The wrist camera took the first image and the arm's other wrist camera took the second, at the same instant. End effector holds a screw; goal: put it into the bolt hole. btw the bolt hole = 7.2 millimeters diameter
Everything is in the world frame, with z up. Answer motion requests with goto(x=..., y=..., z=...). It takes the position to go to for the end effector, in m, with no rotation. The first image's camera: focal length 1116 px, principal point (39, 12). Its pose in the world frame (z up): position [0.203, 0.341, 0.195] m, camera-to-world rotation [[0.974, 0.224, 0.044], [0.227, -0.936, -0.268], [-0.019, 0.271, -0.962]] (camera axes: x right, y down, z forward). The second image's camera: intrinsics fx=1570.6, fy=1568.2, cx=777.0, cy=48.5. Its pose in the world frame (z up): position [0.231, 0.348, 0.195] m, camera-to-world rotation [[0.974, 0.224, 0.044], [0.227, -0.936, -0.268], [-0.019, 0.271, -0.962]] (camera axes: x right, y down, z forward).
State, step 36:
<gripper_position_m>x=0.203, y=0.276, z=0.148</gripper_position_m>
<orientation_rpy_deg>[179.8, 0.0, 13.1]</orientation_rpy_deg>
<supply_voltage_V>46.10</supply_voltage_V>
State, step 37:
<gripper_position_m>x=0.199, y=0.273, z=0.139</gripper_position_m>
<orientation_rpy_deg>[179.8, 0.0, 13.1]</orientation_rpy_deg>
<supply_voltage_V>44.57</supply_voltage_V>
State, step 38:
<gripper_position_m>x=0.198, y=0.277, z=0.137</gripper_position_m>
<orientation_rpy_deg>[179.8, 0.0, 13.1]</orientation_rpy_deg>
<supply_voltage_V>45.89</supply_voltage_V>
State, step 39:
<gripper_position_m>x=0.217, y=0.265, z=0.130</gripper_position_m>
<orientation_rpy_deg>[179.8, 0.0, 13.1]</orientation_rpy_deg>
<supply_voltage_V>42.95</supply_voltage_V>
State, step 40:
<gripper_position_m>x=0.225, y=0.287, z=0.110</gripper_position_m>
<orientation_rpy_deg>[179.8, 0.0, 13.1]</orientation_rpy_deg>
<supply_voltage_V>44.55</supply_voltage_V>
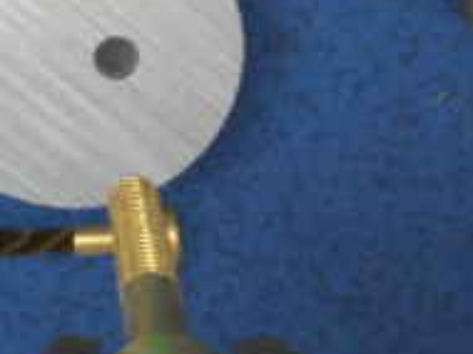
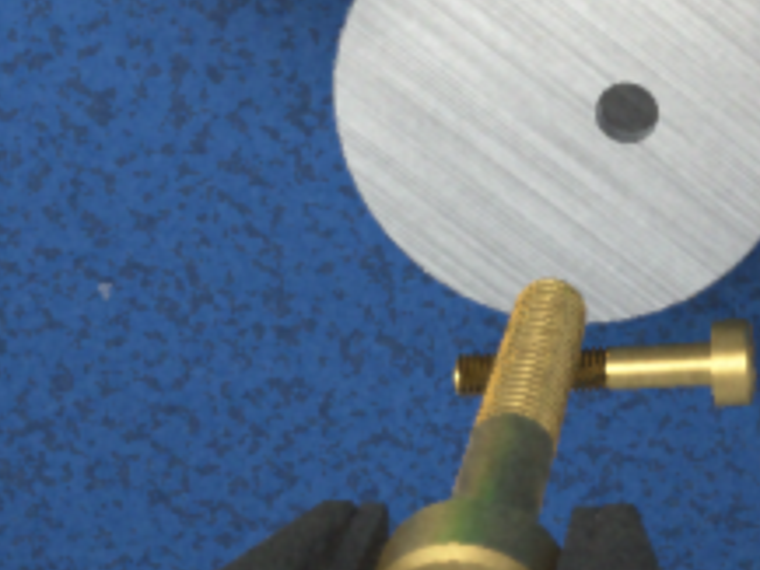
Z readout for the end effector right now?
0.110 m
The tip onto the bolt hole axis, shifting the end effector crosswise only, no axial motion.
goto(x=0.225, y=0.287, z=0.110)
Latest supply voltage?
44.55 V
